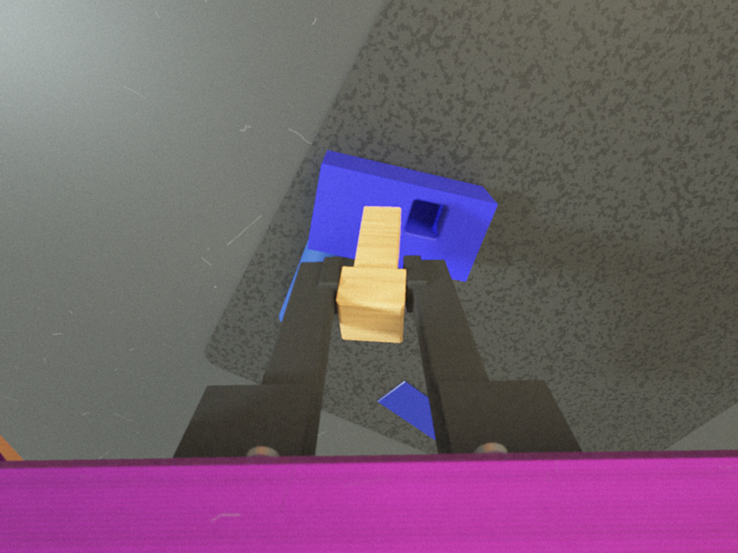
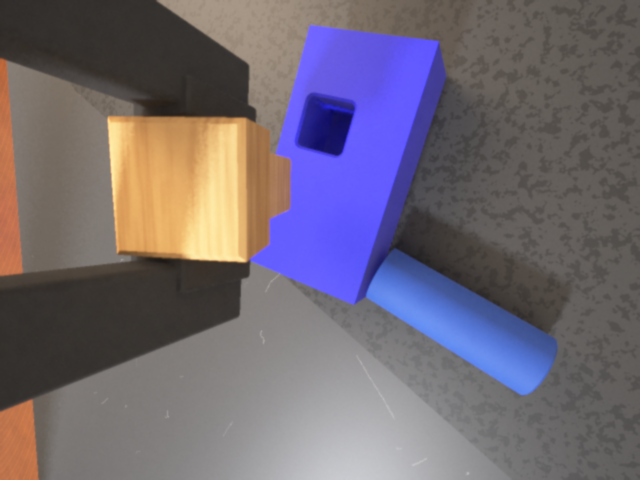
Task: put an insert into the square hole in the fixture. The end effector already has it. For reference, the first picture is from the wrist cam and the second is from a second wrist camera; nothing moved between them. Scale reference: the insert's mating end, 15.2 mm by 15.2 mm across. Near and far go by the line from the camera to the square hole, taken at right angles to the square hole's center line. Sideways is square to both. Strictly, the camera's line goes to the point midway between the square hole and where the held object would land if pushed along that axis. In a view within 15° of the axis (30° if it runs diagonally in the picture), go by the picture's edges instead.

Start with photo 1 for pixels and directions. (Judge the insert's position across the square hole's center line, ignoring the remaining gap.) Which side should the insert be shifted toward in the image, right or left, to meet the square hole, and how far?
Right, 19.2 mm
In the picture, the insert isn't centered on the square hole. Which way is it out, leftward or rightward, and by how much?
Leftward, 19.2 mm
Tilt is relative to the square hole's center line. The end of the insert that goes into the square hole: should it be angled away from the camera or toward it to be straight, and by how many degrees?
Away from the camera, 15.8°
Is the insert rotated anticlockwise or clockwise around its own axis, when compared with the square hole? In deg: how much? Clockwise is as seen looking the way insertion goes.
anticlockwise, 14.4°
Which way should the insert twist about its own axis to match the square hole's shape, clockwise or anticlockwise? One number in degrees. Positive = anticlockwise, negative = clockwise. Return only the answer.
-14.4
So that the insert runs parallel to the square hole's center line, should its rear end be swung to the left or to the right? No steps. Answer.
right
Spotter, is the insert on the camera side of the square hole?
Yes
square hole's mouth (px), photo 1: (426, 220)
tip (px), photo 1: (382, 221)
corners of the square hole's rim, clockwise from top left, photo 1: (414, 199), (449, 207), (438, 239), (404, 232)
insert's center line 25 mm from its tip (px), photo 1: (377, 263)
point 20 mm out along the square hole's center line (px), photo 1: (432, 237)
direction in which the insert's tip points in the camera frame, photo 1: [0.10, -0.73, 0.67]
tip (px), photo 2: (265, 183)
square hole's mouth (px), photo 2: (324, 124)
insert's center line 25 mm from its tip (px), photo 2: (237, 185)
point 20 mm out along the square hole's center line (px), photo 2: (297, 107)
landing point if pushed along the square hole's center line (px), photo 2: (298, 189)
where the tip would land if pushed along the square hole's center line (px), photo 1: (381, 204)
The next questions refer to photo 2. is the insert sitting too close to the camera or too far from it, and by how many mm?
too far from the camera, 0.9 mm
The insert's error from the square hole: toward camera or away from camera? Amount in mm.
Away from camera, 0.9 mm.
